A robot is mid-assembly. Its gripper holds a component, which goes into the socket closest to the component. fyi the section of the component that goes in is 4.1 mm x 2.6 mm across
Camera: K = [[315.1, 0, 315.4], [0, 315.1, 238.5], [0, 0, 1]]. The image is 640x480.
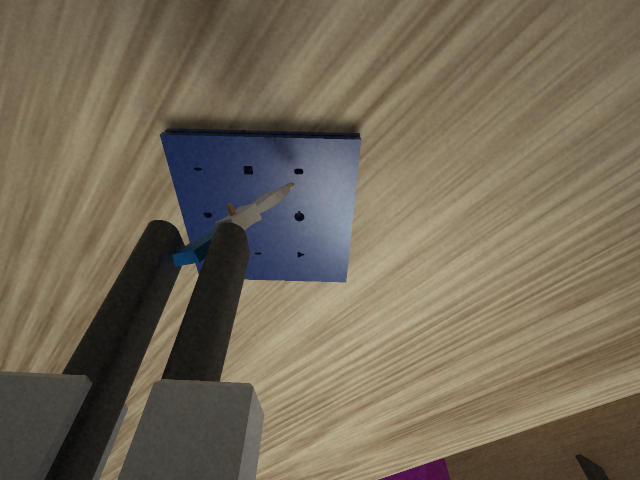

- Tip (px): (290, 185)
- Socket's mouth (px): (298, 171)
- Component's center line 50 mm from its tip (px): (230, 227)
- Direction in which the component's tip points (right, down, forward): [0.36, -0.43, 0.83]
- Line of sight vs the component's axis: 31 degrees
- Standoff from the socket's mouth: 12.6 mm
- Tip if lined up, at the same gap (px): (297, 182)
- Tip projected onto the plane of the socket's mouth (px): (292, 173)
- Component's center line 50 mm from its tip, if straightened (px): (278, 250)
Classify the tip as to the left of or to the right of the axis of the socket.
Left
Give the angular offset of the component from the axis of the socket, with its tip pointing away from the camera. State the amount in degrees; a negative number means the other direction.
+5
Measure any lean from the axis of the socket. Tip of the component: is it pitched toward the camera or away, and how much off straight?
Away, 5°
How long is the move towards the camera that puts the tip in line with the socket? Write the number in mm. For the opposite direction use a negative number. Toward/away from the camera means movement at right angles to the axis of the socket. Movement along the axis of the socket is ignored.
+1.8
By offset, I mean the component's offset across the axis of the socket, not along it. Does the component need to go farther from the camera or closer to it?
Closer to the camera, by 1.8 mm.
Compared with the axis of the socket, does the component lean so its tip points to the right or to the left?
Right
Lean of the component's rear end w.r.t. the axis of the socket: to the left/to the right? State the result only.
Left
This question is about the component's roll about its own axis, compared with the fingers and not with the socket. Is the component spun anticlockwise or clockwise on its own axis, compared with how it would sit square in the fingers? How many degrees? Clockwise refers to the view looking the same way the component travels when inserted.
Can't tell exactly from this view: probably between 9 degrees anticlockwise and 41 degrees anticlockwise. I'd look again from closer, or from another side.
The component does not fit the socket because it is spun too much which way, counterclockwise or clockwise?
counterclockwise
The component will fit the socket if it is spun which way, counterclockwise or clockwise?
clockwise
